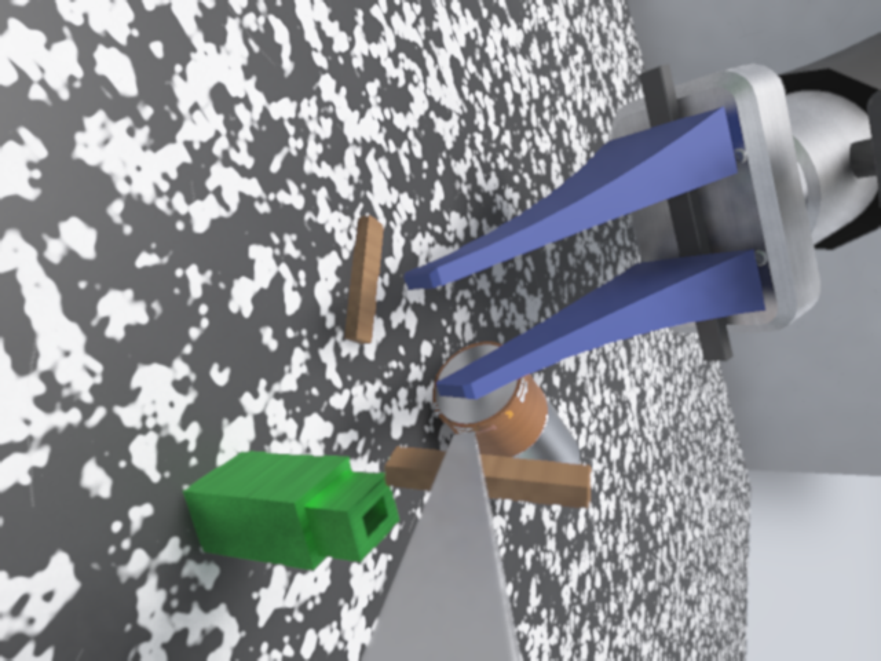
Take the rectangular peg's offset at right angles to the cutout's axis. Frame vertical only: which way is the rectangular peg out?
Toward the top
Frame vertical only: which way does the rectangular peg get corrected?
Toward the bottom
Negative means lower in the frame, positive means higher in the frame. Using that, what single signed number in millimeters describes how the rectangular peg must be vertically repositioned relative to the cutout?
-9.7 mm
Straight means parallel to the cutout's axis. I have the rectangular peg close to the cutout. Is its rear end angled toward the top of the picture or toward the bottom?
Bottom
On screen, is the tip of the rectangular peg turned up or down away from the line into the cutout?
up
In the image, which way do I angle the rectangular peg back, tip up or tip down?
Tip down
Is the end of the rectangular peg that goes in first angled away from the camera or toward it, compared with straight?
toward
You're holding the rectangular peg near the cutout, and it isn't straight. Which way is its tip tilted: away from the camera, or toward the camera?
toward
